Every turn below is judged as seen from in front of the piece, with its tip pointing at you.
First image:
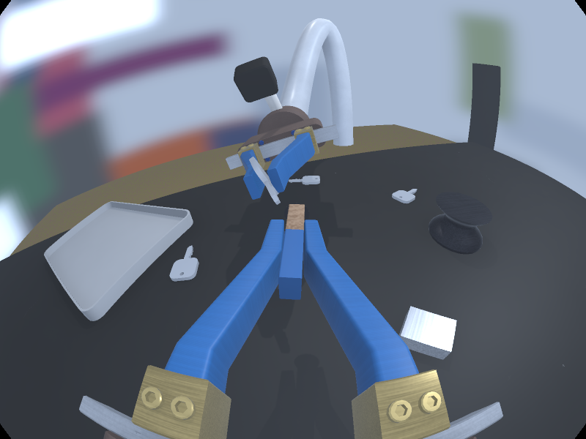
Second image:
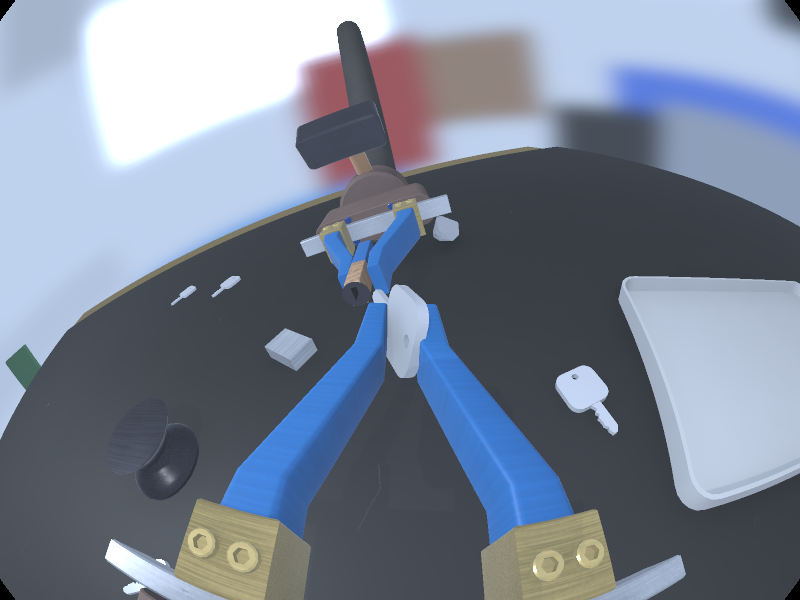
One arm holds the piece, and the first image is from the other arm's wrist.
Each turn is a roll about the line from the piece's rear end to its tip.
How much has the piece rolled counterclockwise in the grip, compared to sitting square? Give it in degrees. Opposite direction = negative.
+9.9
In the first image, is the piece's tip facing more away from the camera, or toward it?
toward
